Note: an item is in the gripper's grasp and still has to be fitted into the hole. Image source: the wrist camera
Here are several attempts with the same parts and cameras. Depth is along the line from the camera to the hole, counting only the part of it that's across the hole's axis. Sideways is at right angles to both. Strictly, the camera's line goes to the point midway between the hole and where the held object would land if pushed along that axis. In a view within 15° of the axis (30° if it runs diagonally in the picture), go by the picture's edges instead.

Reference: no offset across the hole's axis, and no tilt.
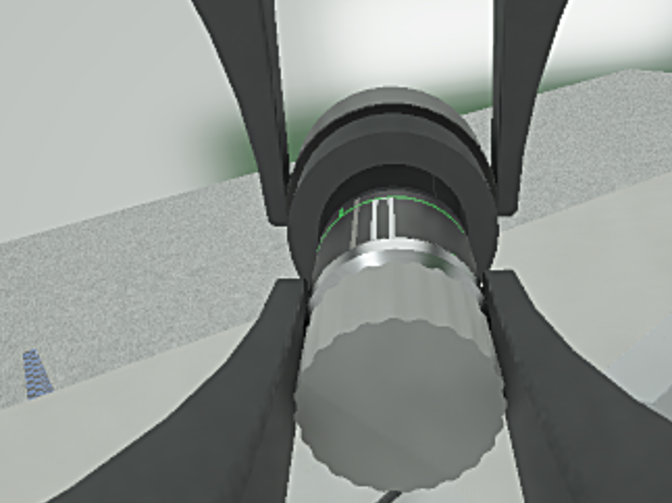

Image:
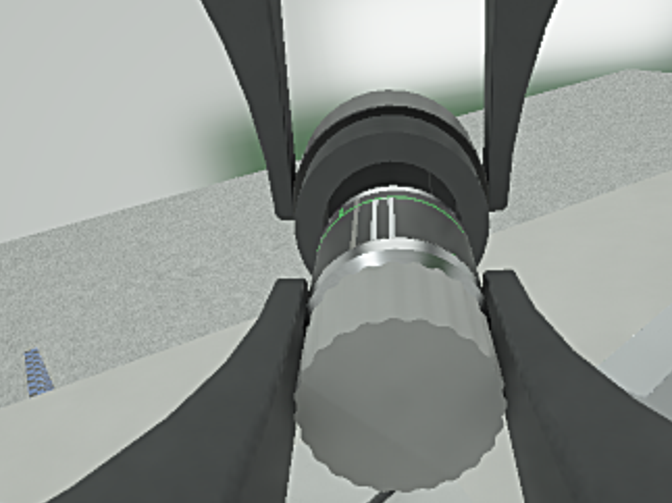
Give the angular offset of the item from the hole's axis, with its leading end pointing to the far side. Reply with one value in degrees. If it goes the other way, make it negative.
0

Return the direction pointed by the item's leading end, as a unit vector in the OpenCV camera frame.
[-0.01, -0.46, 0.89]

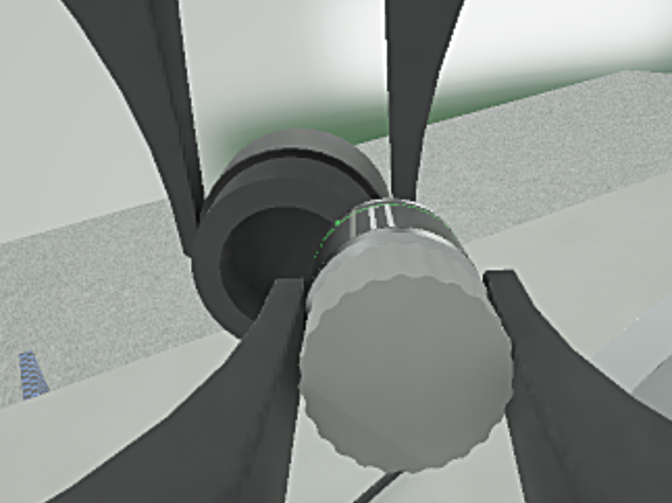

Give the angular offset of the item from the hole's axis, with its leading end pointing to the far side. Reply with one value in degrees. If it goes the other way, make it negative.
9

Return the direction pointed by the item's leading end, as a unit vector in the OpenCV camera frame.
[-0.04, -0.31, 0.95]

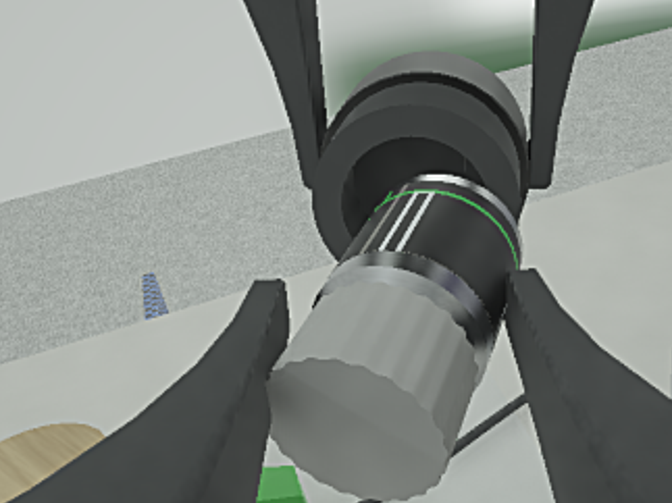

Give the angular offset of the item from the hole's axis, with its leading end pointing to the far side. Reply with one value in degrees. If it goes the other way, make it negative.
-8

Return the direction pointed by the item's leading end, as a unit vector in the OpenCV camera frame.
[0.33, -0.59, 0.74]

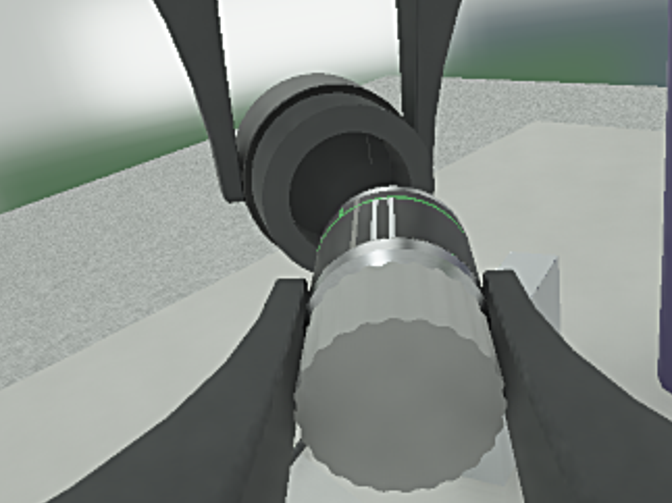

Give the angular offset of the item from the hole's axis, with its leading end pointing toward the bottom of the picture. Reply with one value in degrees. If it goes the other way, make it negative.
-1

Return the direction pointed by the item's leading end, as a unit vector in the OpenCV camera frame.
[-0.01, -0.46, 0.89]

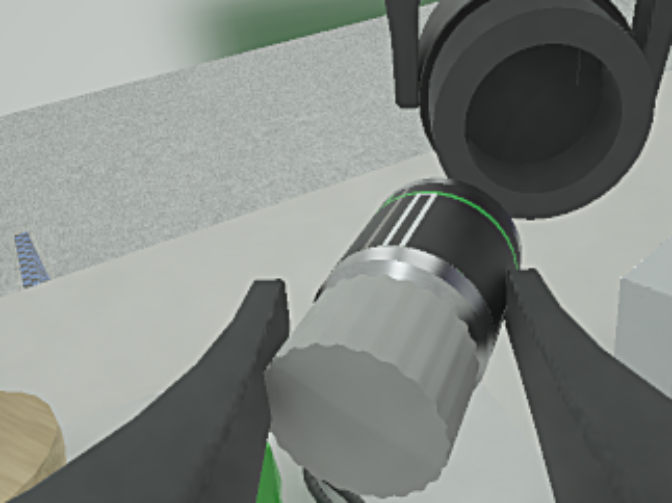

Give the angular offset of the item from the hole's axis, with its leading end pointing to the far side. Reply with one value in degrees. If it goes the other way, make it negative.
8

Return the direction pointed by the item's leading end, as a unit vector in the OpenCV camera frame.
[0.32, -0.54, 0.77]

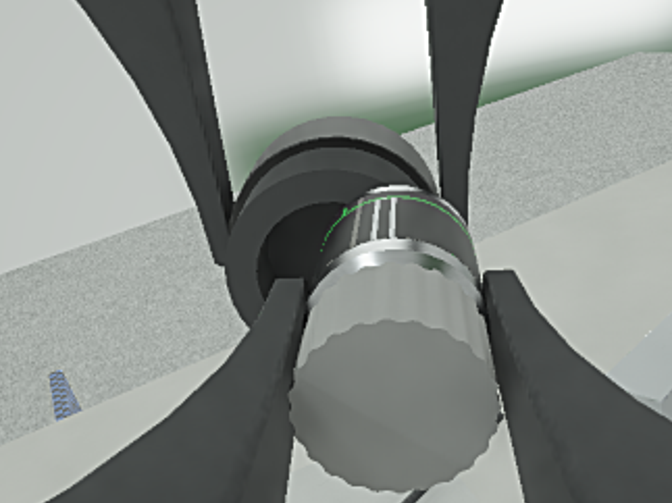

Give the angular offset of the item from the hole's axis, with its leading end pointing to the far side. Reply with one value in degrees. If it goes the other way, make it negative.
0

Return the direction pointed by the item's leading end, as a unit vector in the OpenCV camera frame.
[0.02, -0.46, 0.89]

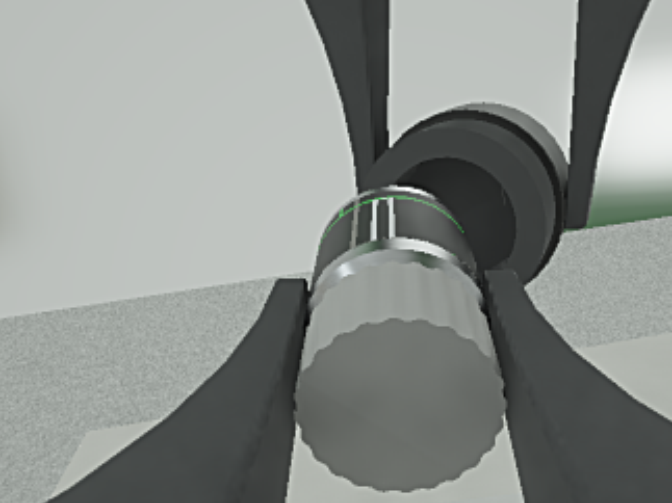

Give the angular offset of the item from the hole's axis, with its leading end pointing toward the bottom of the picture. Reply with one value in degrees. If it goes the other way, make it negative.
-6

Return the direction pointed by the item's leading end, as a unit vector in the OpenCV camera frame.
[-0.01, -0.46, 0.89]
